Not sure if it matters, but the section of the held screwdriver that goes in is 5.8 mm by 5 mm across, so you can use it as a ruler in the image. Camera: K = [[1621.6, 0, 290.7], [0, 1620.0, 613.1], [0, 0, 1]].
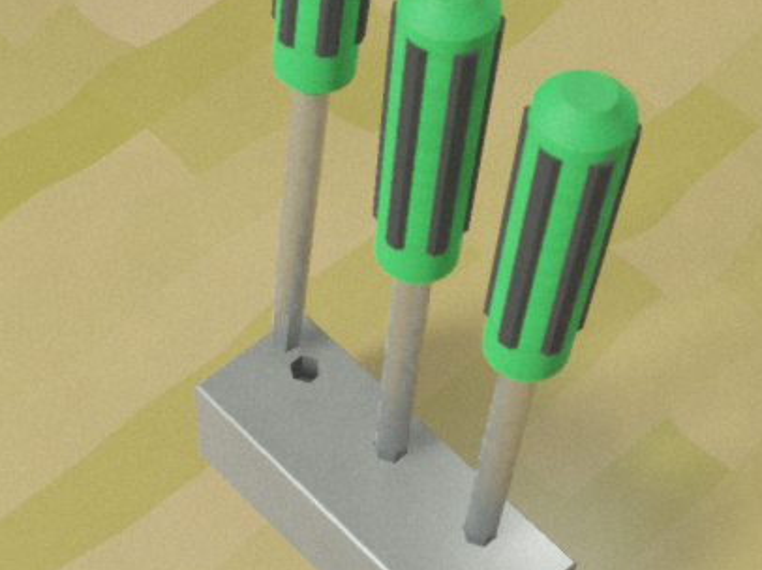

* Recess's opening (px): (305, 368)
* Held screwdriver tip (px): (284, 341)
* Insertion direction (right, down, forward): [-0.01, 0.43, 0.90]
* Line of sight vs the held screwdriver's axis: 41°
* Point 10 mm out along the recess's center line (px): (307, 336)
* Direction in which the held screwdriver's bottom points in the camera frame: [-0.07, 0.52, 0.85]
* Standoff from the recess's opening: 2.3 mm
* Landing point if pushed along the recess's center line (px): (284, 348)

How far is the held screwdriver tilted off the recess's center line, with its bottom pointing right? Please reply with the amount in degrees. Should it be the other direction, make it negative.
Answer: -3

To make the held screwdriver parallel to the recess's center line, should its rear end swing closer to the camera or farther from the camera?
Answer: Closer

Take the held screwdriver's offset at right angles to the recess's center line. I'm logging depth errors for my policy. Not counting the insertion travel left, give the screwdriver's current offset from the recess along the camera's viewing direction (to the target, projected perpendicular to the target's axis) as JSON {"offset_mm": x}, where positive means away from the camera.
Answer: {"offset_mm": 4.3}

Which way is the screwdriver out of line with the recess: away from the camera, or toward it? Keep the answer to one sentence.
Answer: It is out of line away from the camera.
